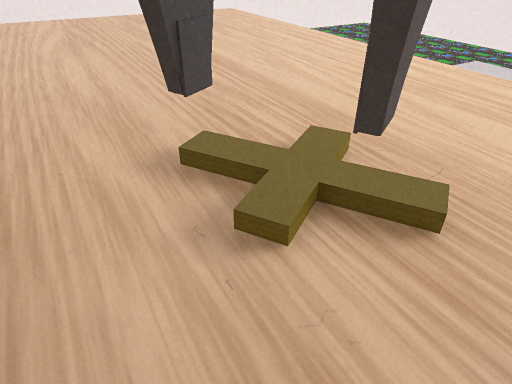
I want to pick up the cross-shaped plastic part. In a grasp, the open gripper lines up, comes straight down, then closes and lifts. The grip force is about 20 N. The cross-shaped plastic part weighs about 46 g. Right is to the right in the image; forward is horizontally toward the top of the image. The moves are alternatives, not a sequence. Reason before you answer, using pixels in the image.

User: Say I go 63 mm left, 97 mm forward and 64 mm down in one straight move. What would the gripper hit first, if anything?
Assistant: Path of the gripper's tip: [272, 105] to [168, 146]
Height above the table: 54 mm to -9 mm
After 92 mm, a finger hits the cross-shaped plastic part at [225, 157].
Answer: The cross-shaped plastic part

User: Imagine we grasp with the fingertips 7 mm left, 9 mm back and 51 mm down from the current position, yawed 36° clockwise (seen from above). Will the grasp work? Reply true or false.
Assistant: Open fingertips: [225, 198] and [289, 293]
Their height above the table: 4 mm
Way in: clear.
The fingers overlap it by 7 mm from their tips.
They meet a corner or a slope.
That's too steep for friction to hold.
Answer: false

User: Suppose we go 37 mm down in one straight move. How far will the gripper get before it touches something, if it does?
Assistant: Path of the gripper's tip: [272, 105] to [269, 197]
Height above the table: 54 mm to 17 mm
Nothing is in the way.
Answer: All the way
